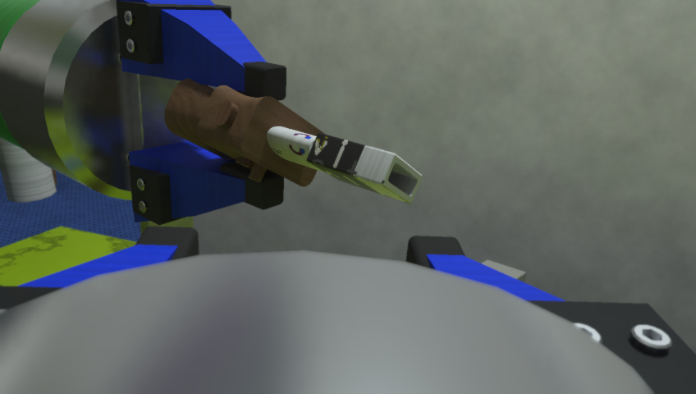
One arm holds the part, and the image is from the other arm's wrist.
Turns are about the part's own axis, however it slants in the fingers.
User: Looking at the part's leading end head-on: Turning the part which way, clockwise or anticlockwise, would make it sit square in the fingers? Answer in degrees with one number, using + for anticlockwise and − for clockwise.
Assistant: 31.4
